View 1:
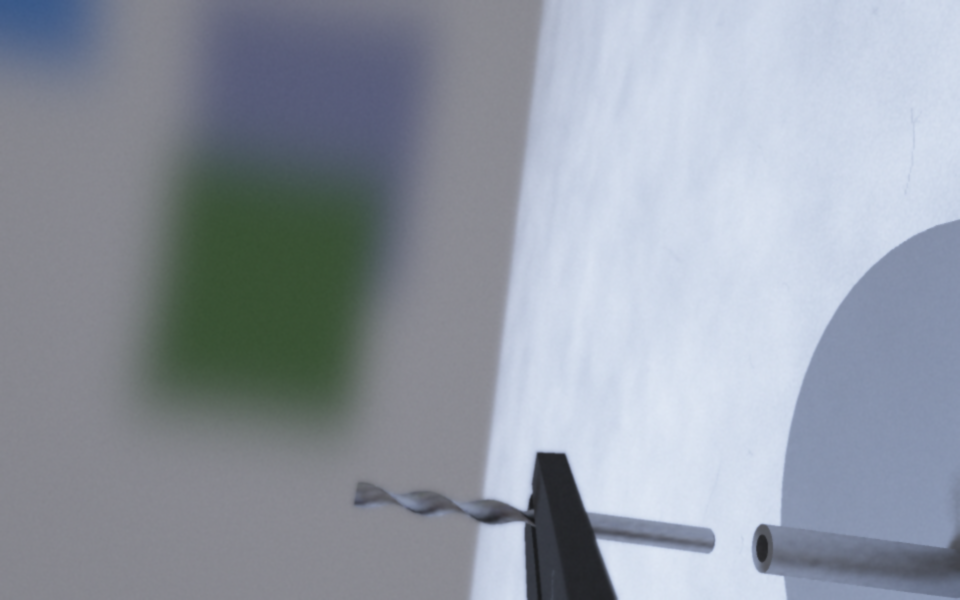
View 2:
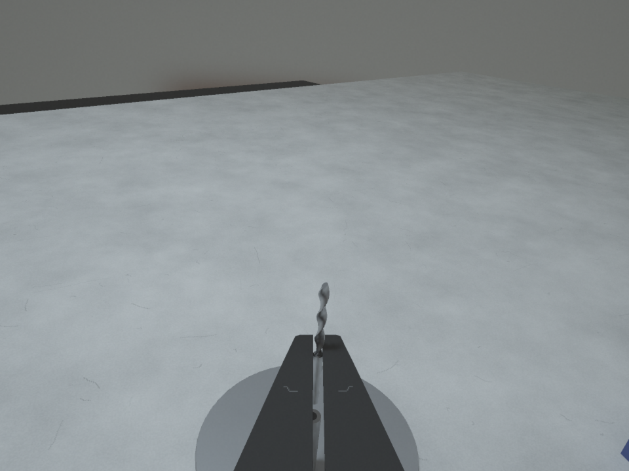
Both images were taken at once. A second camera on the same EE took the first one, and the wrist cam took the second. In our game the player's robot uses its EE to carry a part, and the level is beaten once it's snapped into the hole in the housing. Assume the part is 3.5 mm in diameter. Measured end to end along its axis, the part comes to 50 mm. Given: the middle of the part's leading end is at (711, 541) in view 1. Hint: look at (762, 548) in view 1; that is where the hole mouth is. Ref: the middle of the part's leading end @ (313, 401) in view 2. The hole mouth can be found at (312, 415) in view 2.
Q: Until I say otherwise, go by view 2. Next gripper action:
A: It's lined up and straight, so guide it straight in.
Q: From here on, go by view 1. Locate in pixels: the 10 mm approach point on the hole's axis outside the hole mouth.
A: (692, 539)
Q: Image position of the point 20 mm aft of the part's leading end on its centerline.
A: (570, 522)
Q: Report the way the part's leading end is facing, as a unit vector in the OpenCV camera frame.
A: [0.99, 0.15, 0.07]
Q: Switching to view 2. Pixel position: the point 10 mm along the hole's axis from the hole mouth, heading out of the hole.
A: (313, 396)
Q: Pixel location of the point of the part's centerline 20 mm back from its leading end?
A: (317, 358)
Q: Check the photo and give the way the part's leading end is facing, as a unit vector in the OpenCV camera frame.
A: [-0.07, 0.88, 0.46]
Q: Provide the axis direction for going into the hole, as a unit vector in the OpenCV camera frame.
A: [-0.07, 0.88, 0.46]
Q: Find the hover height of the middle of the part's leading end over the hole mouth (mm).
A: 7
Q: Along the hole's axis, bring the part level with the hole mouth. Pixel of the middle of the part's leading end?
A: (312, 415)
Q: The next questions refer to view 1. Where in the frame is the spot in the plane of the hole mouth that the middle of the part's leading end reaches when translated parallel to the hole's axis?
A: (762, 547)
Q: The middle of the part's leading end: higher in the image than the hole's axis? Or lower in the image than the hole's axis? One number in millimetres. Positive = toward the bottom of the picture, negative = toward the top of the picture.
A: 0
